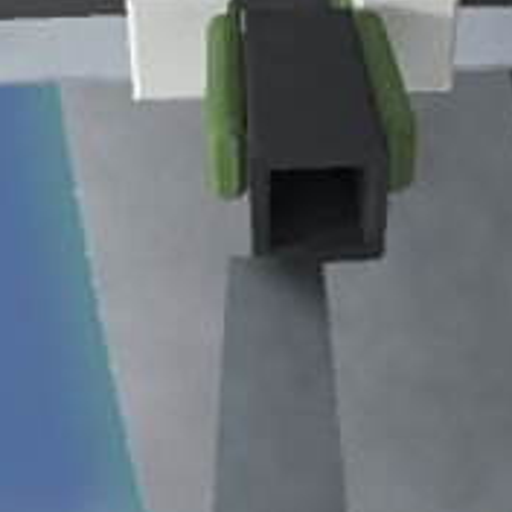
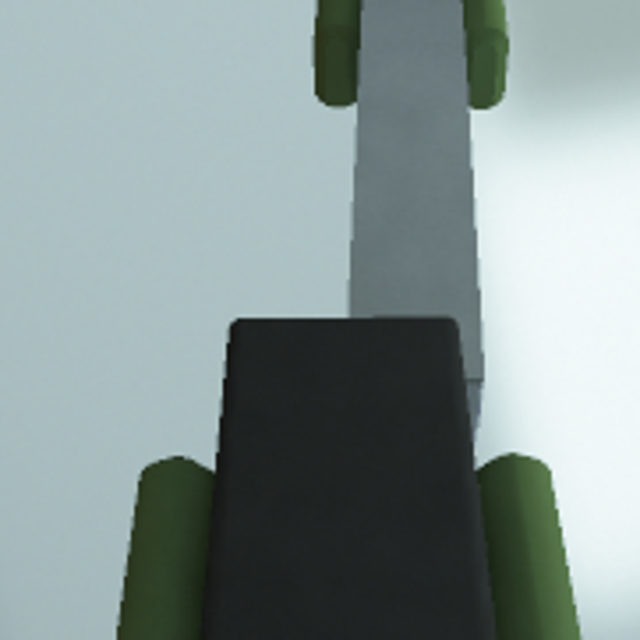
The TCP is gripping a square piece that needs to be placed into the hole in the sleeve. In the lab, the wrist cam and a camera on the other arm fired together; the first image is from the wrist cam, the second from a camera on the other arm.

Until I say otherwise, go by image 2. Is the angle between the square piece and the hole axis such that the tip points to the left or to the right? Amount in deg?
3 deg left

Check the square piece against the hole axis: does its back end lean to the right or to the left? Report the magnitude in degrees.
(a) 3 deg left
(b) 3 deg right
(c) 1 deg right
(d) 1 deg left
b

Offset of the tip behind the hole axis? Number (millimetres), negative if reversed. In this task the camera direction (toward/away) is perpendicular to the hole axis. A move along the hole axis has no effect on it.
7.9

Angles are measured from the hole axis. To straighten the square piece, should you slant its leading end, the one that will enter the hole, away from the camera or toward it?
toward

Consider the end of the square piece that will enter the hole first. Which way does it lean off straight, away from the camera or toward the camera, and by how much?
Away from the camera, 9°

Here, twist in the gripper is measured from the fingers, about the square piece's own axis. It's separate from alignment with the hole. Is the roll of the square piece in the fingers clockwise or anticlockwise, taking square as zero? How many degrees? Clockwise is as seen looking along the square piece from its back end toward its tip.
0 deg

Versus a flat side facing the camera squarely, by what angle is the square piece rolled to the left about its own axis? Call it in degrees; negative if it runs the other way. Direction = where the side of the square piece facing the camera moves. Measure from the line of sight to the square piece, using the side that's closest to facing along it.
-2

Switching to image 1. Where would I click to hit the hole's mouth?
[320, 210]

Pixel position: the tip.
[276, 293]

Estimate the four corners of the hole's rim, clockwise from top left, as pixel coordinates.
[270, 172], [371, 168], [366, 246], [271, 250]

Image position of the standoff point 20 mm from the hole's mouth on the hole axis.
[339, 341]

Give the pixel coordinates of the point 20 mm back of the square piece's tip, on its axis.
[278, 412]

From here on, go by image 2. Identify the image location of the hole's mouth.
[344, 394]

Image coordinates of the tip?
[412, 418]

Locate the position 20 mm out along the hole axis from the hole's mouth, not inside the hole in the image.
[342, 215]

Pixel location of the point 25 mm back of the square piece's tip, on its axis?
[411, 184]

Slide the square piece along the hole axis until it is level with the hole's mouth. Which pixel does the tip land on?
[416, 463]

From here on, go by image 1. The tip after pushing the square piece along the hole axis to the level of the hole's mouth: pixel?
[273, 266]
